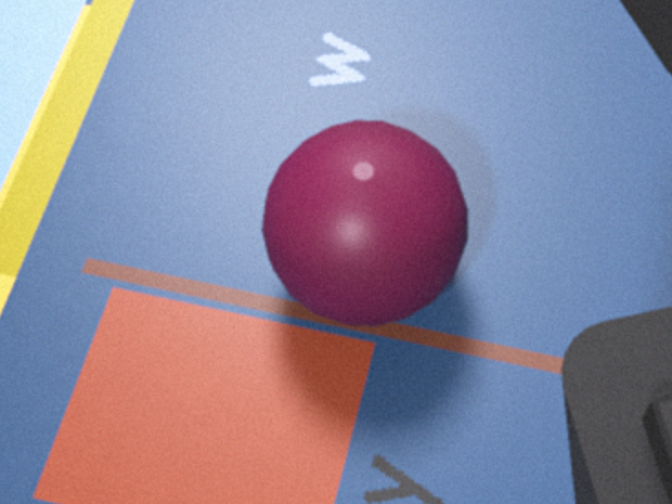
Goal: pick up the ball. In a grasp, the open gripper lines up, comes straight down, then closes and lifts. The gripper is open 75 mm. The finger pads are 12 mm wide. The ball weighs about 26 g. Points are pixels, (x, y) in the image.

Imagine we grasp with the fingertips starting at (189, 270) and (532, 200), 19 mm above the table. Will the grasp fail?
No
